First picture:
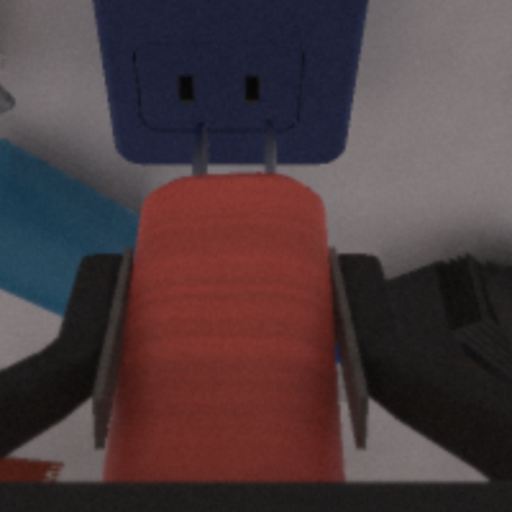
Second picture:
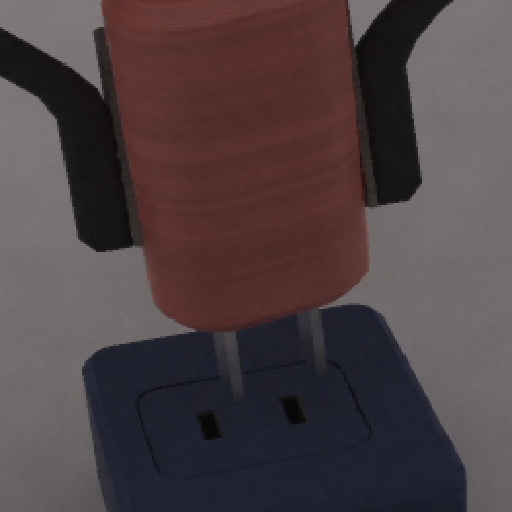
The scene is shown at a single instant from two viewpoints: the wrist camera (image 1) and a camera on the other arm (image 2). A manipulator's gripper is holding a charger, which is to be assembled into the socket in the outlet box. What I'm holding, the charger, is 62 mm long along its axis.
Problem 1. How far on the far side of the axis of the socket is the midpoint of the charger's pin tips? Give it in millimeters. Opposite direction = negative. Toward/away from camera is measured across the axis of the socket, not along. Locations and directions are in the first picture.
2.9
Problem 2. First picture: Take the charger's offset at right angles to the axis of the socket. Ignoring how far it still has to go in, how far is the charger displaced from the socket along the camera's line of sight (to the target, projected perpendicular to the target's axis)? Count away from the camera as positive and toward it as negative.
+2.9 mm
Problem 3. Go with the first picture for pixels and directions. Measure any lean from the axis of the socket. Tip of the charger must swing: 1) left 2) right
1
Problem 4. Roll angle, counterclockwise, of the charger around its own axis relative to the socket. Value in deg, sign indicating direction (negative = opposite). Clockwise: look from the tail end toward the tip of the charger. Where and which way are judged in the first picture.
8
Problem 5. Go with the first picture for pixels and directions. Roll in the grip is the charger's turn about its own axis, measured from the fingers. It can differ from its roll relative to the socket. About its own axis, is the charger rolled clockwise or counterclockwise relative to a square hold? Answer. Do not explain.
Counterclockwise
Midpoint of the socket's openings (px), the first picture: [219, 89]
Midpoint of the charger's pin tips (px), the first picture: [236, 130]
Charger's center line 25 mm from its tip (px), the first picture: [231, 257]
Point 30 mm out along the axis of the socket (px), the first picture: [217, 231]
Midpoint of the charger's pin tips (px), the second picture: [274, 380]
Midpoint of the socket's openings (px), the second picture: [251, 416]
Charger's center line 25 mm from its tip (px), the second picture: [253, 228]
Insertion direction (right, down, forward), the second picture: [0.06, 0.82, 0.57]
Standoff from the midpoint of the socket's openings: 7.5 mm
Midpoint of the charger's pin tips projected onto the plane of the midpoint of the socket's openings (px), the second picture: [277, 423]
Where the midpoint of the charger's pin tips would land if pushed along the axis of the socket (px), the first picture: [236, 99]
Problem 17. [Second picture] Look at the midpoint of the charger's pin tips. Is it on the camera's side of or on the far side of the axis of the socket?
Camera's side
